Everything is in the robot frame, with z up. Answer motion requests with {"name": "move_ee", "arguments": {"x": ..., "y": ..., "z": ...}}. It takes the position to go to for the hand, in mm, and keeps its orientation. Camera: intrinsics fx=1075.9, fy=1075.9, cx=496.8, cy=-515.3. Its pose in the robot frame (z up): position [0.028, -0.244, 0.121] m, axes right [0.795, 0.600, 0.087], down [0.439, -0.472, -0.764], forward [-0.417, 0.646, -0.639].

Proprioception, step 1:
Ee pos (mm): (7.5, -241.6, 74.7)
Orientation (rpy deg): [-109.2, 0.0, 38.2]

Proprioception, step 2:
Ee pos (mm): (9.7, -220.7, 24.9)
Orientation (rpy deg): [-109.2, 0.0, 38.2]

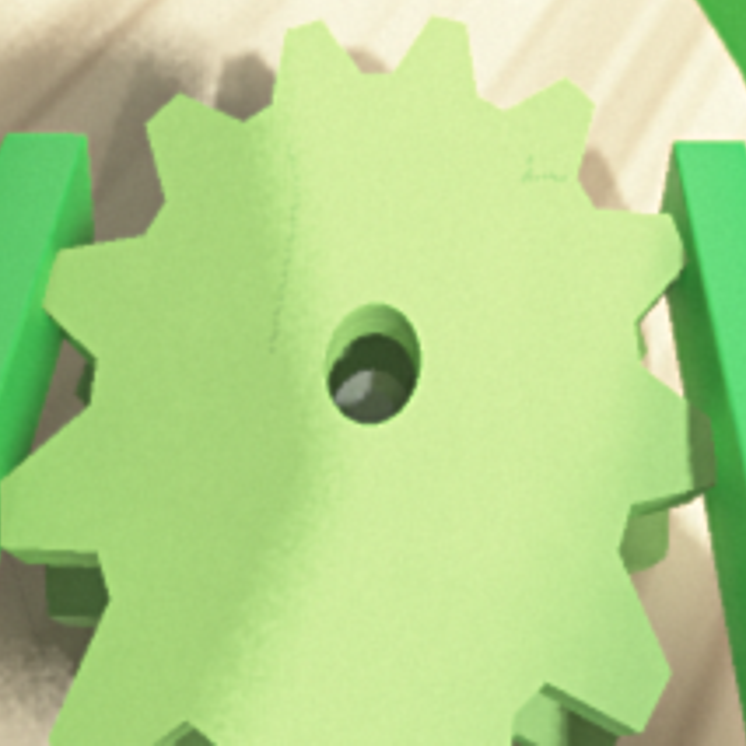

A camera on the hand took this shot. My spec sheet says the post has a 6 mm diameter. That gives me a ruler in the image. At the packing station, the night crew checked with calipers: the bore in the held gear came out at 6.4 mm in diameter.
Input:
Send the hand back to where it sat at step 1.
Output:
{"name": "move_ee", "arguments": {"x": 7.5, "y": -241.6, "z": 74.7}}

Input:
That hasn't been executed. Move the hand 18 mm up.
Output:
{"name": "move_ee", "arguments": {"x": 9.7, "y": -220.7, "z": 42.9}}
